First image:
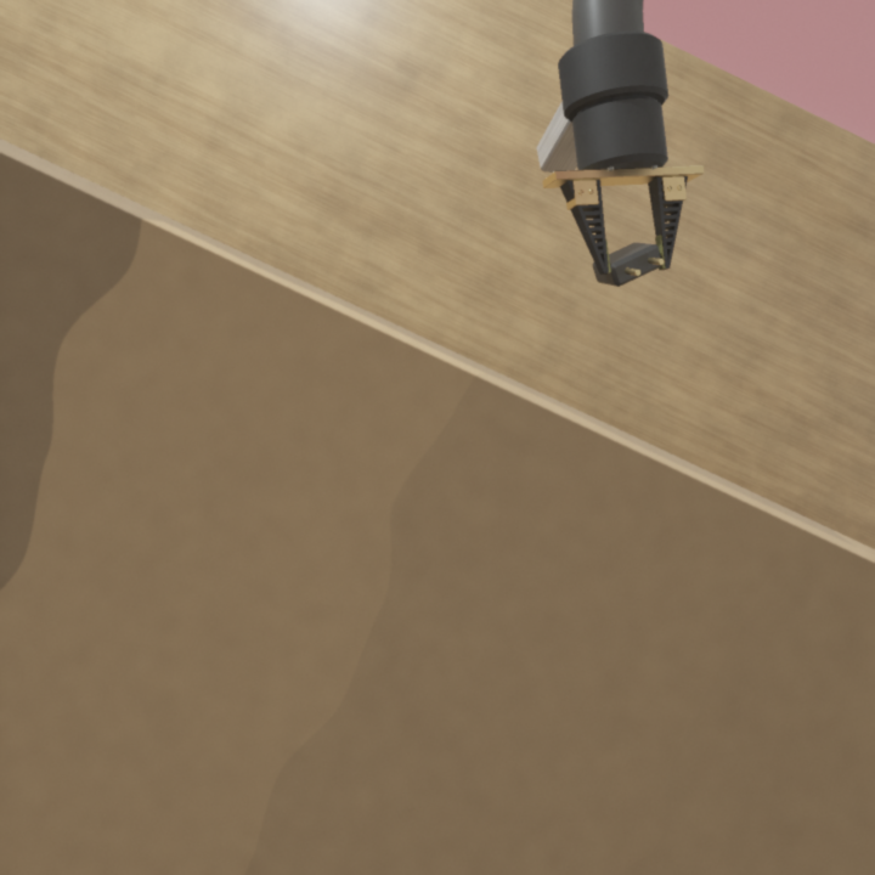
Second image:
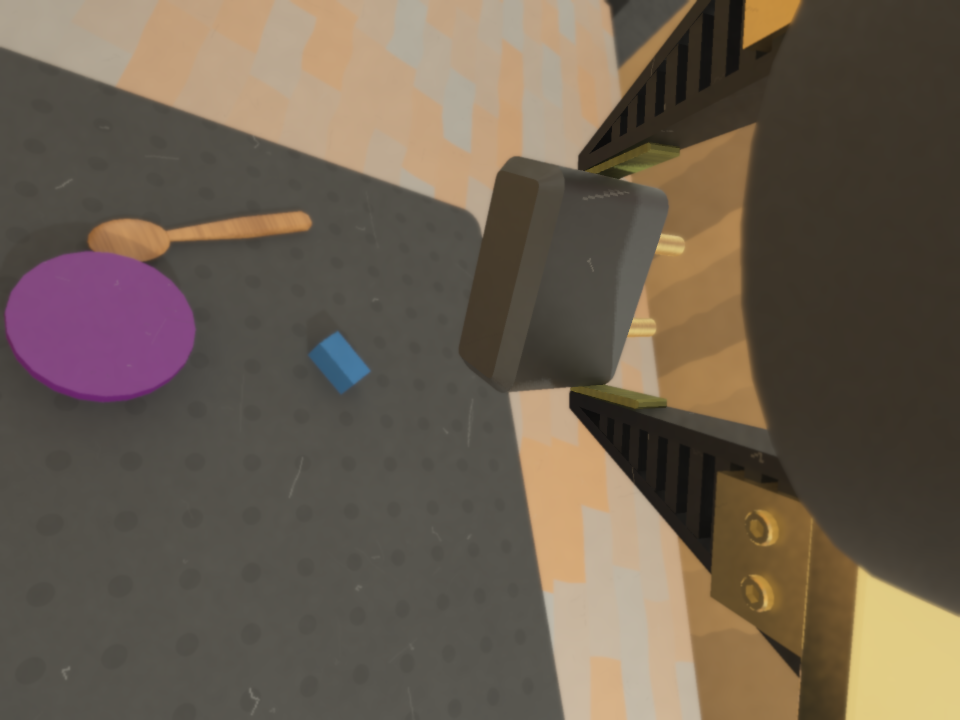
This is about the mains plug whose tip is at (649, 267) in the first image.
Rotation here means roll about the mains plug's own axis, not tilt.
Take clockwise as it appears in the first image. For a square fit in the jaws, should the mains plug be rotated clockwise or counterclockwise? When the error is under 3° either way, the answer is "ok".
Clockwise
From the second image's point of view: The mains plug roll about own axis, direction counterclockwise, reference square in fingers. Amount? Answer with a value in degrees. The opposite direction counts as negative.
-19
